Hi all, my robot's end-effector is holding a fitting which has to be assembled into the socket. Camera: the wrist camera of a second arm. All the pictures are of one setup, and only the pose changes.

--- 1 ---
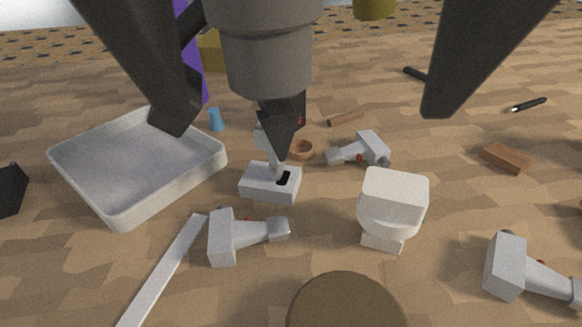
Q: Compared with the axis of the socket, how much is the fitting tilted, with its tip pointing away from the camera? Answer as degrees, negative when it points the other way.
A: 0
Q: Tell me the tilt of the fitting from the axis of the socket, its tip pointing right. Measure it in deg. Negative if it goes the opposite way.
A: 0
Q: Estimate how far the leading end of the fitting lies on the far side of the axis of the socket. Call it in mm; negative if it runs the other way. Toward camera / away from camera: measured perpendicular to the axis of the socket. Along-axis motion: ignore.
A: 3.1
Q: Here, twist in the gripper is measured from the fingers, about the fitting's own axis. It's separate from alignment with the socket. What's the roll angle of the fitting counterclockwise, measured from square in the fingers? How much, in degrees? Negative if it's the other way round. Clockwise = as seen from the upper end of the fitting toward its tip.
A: -27
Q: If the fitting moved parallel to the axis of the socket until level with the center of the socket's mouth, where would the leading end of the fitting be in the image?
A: [277, 175]
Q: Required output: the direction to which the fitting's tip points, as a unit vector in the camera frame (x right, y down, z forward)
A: [0.04, 0.76, 0.65]

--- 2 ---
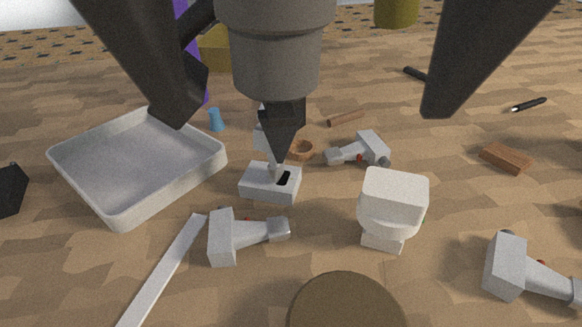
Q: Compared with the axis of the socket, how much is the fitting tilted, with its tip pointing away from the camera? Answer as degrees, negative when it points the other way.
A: 0
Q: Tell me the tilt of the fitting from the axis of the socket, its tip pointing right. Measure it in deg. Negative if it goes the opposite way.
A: -4
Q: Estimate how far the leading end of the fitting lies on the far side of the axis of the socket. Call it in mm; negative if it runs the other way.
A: -1.0
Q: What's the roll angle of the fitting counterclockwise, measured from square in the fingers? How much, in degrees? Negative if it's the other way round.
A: -30
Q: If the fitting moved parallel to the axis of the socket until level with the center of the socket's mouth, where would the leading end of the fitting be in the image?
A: [276, 179]
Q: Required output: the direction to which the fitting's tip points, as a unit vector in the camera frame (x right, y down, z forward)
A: [-0.02, 0.76, 0.65]

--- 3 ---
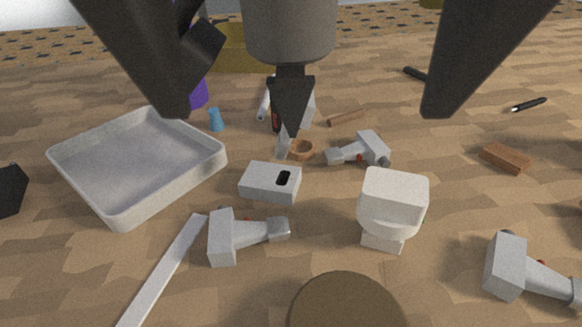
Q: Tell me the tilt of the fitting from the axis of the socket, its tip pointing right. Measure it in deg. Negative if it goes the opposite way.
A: -19
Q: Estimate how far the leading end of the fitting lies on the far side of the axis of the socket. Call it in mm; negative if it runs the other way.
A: 0.7
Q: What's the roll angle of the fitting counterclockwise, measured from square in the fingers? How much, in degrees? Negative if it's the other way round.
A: 1
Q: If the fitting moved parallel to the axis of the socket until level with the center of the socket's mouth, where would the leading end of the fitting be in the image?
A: [281, 177]
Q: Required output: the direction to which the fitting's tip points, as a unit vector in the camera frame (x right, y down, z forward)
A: [-0.30, 0.73, 0.62]

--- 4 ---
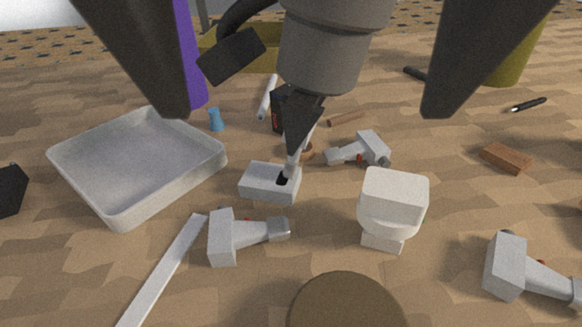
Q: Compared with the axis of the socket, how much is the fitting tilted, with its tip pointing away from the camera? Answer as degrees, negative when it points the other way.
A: -2
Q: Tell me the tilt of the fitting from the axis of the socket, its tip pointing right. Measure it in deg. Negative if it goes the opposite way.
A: -13
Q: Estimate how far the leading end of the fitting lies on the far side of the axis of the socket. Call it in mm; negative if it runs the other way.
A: 1.5
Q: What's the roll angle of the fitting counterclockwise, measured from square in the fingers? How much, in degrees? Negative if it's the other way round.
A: 0
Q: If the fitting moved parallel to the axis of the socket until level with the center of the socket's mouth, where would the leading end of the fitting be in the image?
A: [289, 176]
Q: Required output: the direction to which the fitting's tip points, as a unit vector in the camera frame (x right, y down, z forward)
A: [-0.19, 0.77, 0.60]

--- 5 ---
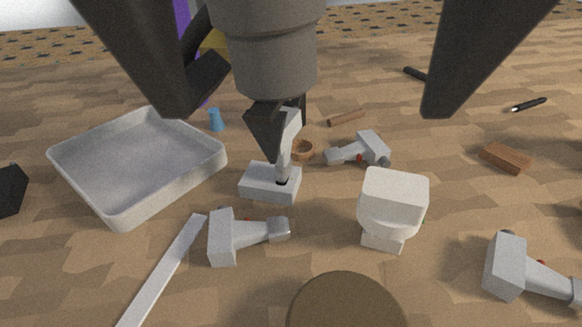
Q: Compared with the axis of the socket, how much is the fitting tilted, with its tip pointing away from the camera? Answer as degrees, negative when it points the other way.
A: 0
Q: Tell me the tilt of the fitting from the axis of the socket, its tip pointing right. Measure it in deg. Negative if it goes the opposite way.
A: 0
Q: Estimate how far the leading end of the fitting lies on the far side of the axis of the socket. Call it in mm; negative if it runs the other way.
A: 1.4
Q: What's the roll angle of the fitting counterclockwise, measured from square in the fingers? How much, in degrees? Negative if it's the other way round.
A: -9
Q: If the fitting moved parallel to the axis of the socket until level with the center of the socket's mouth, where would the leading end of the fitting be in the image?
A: [284, 176]
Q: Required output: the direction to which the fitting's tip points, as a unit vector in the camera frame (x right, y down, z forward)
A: [0.04, 0.76, 0.65]

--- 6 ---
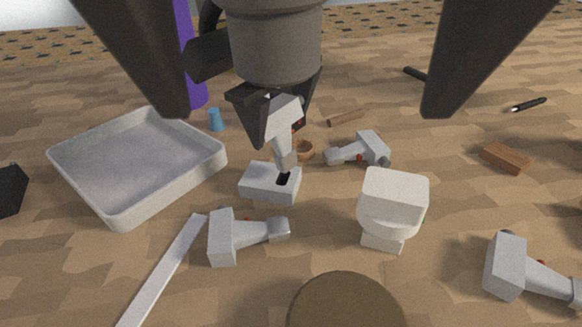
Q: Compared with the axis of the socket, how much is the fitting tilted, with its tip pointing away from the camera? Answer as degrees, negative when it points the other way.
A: -2
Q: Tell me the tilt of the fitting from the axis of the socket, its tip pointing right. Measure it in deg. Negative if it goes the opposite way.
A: 9
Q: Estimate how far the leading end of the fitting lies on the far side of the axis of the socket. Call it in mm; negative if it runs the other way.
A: -0.3
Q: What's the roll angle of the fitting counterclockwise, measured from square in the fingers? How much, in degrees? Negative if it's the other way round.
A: -7
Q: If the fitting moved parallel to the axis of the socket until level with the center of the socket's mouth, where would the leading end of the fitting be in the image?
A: [288, 177]
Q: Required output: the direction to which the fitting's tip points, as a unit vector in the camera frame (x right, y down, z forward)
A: [0.20, 0.77, 0.61]

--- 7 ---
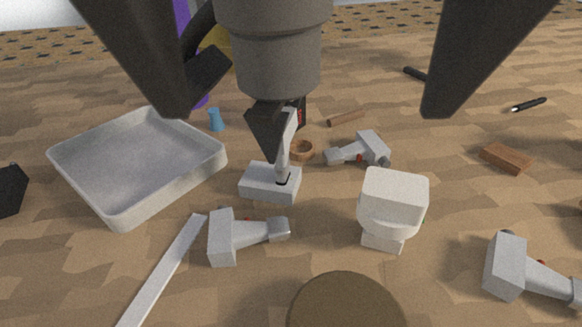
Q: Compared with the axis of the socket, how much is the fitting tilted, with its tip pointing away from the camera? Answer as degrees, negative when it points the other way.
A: 0
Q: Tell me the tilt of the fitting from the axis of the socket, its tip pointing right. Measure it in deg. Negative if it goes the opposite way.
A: 0
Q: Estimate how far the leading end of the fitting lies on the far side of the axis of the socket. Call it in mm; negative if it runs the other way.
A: 0.0
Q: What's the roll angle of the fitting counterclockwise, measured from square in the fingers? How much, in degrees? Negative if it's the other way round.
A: 0
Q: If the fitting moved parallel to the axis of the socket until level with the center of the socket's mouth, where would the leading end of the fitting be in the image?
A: [283, 177]
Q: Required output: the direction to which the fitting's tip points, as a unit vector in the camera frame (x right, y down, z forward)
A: [0.04, 0.76, 0.65]
